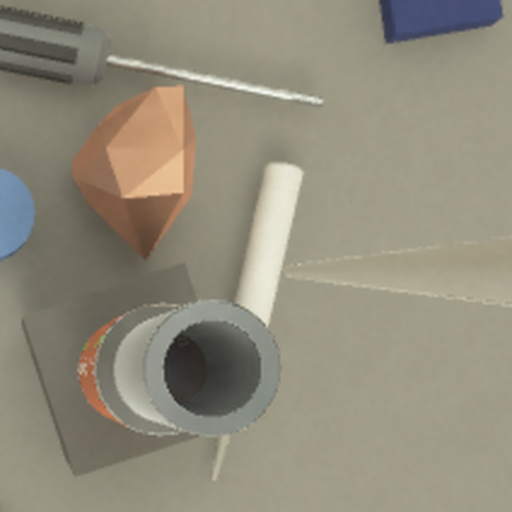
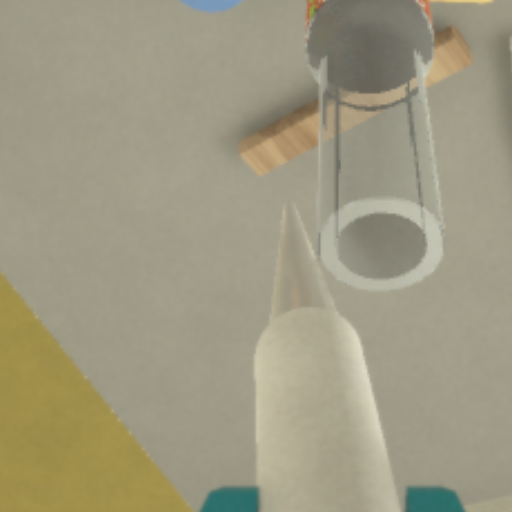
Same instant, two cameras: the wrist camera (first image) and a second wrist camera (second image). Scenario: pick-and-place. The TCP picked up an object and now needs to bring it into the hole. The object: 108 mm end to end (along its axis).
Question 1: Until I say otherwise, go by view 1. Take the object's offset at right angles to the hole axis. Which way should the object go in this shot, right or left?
It should go left.

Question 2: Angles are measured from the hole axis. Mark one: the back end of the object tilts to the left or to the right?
right

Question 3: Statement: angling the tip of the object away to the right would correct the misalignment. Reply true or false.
true

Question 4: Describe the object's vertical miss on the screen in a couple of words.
Too far up

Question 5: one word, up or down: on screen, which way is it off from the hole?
up

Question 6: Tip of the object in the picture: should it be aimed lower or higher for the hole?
lower

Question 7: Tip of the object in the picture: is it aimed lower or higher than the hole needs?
higher

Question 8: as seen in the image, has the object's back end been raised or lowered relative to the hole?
it's been lowered.
